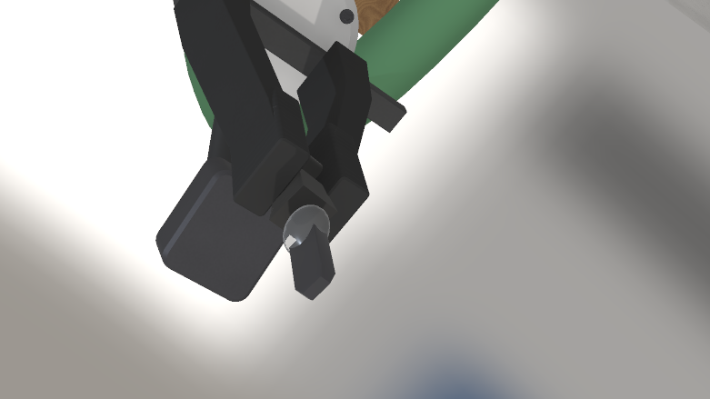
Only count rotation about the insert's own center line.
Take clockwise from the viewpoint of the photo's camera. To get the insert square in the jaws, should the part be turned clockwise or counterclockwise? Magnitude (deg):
counterclockwise, 5.7 degrees

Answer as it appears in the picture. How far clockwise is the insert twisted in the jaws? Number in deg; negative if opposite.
5.7
